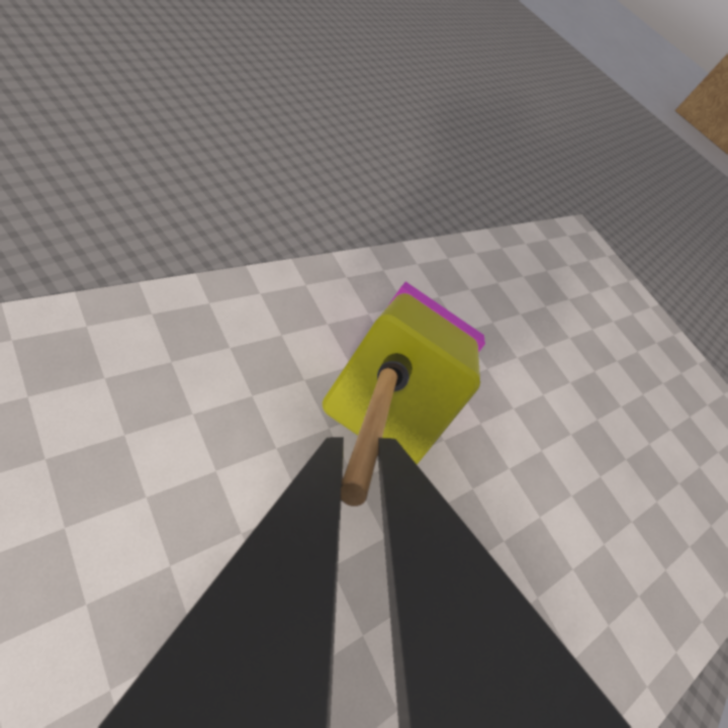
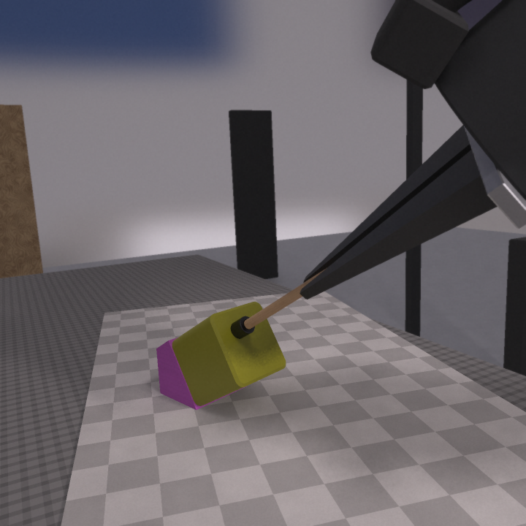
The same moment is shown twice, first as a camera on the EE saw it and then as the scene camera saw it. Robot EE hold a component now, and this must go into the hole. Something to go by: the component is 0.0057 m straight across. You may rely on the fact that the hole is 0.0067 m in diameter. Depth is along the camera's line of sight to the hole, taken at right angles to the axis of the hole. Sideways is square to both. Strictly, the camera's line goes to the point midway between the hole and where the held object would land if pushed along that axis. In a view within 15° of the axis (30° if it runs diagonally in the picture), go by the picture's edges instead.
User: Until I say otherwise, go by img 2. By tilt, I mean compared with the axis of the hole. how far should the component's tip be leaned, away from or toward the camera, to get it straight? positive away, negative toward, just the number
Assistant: +3°
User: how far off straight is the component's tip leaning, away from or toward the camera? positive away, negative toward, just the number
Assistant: -3°
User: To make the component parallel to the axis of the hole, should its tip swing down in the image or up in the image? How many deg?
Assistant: 1 degree up
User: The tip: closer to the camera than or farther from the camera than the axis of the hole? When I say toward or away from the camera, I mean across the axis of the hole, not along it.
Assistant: Closer
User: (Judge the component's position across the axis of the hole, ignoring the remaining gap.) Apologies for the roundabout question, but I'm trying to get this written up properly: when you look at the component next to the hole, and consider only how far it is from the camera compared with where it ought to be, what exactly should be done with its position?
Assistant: Move it farther from the camera
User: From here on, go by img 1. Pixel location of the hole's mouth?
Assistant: (392, 377)
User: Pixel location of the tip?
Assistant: (388, 376)
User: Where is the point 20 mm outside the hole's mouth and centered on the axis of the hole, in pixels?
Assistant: (382, 398)
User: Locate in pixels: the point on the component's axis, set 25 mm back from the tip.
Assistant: (379, 405)
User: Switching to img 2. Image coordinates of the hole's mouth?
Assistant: (247, 324)
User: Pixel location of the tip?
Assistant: (247, 324)
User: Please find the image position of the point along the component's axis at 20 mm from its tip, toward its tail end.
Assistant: (269, 311)
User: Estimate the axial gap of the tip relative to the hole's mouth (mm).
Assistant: 1.3
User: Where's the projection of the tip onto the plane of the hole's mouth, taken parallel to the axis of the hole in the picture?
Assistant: (246, 325)
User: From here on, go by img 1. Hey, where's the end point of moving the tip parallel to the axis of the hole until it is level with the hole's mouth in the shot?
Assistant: (388, 375)
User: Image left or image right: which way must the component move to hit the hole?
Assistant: Image right
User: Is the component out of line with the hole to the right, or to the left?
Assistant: left
